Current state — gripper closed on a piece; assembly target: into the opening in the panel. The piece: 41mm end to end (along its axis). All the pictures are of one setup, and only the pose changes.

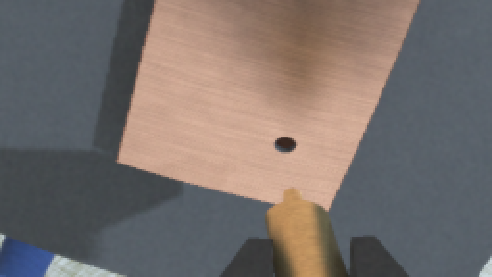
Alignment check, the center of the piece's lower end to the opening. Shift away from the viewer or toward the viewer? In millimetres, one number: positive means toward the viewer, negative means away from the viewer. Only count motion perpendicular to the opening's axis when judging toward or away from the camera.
+1
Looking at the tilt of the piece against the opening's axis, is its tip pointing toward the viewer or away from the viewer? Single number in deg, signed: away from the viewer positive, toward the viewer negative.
+6
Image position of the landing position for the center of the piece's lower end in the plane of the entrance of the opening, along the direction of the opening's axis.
[291, 149]

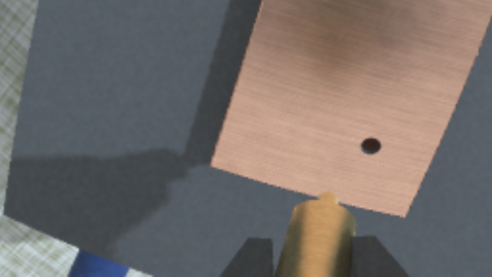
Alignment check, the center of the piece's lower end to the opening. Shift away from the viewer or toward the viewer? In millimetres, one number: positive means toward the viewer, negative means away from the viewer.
-3
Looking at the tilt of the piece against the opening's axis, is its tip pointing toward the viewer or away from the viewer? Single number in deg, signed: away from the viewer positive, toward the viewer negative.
+2
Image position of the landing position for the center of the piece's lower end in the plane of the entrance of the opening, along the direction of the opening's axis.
[330, 138]
